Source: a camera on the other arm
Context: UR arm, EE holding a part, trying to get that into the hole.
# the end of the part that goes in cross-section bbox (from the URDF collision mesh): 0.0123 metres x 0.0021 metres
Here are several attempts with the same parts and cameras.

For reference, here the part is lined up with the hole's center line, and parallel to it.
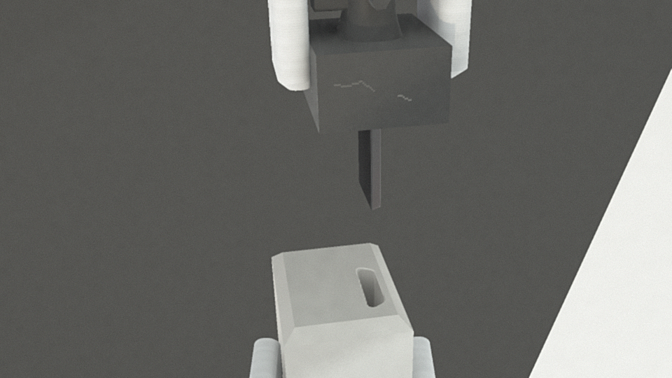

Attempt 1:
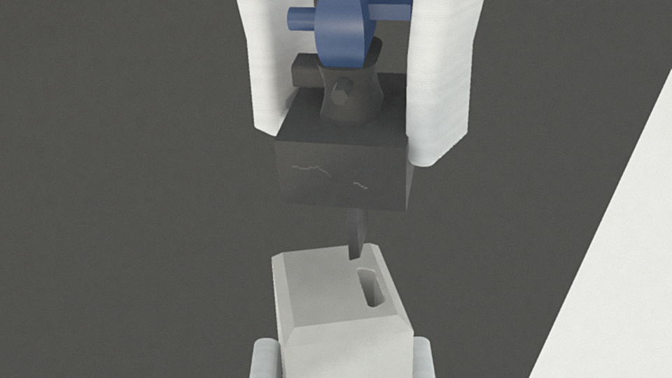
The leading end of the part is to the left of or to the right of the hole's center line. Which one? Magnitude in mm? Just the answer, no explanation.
Left, 2 mm

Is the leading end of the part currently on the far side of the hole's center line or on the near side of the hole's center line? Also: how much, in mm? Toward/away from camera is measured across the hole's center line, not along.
Far side, 2 mm

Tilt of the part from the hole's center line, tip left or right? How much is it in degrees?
Right, 1°

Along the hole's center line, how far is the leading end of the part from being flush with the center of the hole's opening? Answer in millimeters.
10 mm

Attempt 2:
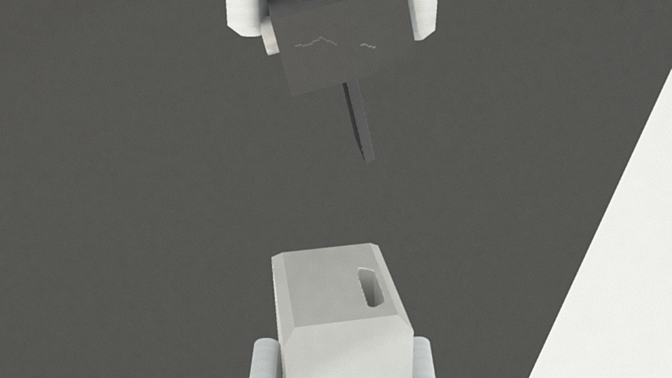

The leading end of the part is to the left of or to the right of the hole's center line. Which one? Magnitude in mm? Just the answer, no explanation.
Left, 1 mm

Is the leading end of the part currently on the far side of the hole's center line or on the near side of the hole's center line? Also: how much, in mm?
Far side, 5 mm

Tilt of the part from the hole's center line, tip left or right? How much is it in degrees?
Right, 11°

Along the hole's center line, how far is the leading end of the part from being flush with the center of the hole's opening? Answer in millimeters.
28 mm
